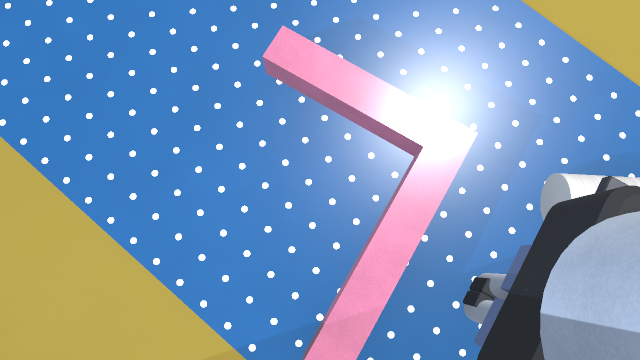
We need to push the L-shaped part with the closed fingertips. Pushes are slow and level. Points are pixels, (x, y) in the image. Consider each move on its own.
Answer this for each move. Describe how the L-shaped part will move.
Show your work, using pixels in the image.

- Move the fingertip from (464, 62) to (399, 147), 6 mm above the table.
Center of mass: (373, 180)
The line of the push goes through the center of mass.
That leaves almost no lever to turn it.
Answer: It slides along with almost no turn.

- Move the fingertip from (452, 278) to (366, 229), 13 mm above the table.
Center of mass: (373, 180)
Looking along the push, its line passes 26 mm left of the center of mass.
Pushing on the left turns it clockwise.
Answer: It slides, and turns clockwise by about 15° (seen from above).
